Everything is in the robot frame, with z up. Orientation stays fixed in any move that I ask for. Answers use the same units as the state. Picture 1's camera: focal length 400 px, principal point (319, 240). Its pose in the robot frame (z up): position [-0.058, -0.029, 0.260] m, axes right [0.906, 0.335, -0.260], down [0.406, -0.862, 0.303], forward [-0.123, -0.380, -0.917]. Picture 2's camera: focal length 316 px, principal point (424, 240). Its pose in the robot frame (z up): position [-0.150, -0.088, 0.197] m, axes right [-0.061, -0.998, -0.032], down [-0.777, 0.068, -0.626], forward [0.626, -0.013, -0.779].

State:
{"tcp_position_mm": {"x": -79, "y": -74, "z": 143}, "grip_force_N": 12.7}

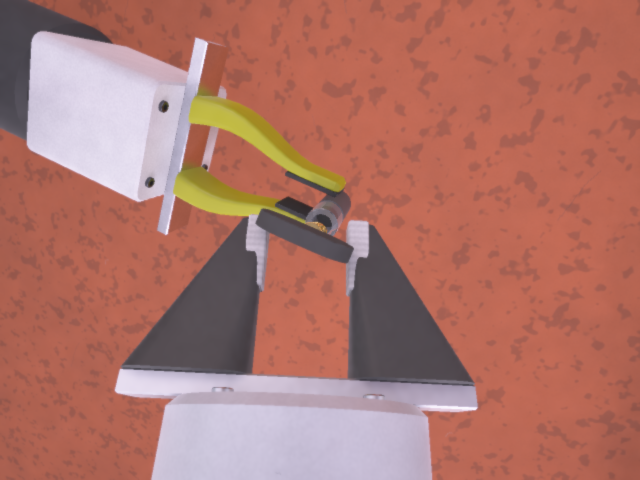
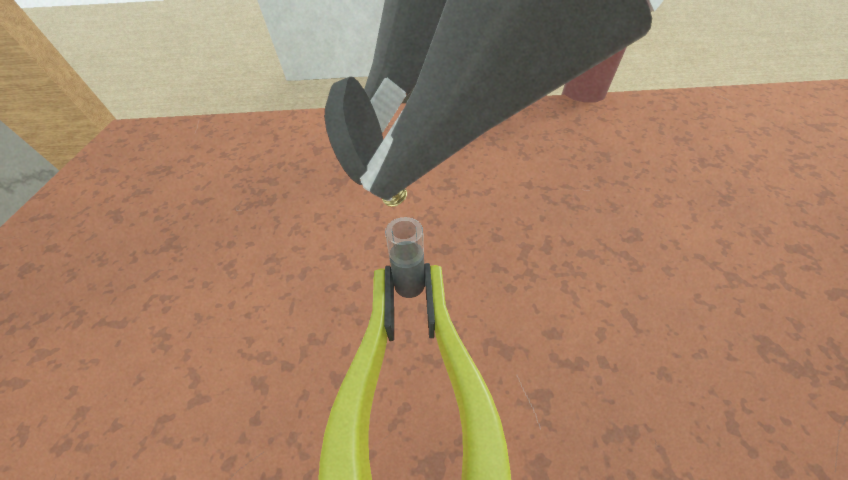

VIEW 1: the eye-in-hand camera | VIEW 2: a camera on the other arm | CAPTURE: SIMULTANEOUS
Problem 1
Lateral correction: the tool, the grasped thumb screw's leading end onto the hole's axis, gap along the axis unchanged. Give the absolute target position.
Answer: {"x": -80, "y": -76, "z": 143}
